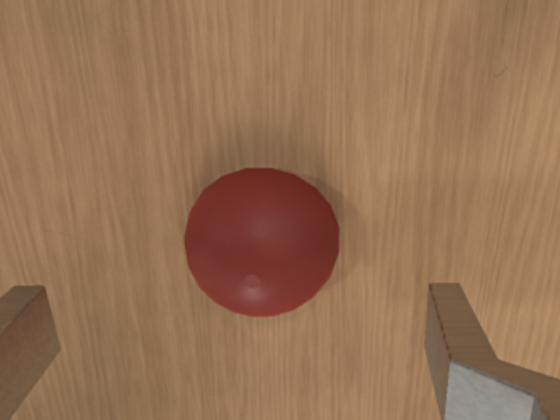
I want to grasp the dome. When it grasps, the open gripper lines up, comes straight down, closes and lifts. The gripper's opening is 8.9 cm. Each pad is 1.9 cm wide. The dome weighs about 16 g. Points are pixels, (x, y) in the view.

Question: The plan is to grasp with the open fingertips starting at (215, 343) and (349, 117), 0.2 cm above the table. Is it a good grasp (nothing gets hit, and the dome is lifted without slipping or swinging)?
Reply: Yes
